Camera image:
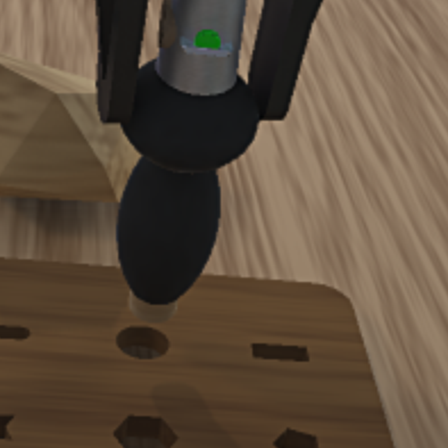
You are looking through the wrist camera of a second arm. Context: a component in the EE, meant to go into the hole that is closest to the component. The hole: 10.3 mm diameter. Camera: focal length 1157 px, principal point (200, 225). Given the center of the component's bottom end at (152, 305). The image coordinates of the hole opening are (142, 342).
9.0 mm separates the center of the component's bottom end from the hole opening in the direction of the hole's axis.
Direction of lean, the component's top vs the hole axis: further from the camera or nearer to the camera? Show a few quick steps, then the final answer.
Leading end at (152, 305)
50 mm back along its center line: (192, 89)
If it were straight, that would be at (188, 59)
The difference has a component of 24.0 px nearer to the camera
At about 2.57 px/mm, that's 24.0 / 2.57 = 9.3 mm
Its top leans asin(9.3 / 50) = 11° that way, so its leading end points further from the camera
So: Nearer

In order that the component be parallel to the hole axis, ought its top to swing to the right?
No
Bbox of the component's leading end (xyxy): [129, 288, 175, 323]
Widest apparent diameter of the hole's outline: 54 px
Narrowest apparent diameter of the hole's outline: 33 px
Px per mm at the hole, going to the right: 5.3
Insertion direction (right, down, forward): [-0.14, 0.84, 0.52]
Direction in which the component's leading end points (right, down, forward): [-0.15, 0.73, 0.67]
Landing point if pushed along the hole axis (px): (146, 344)
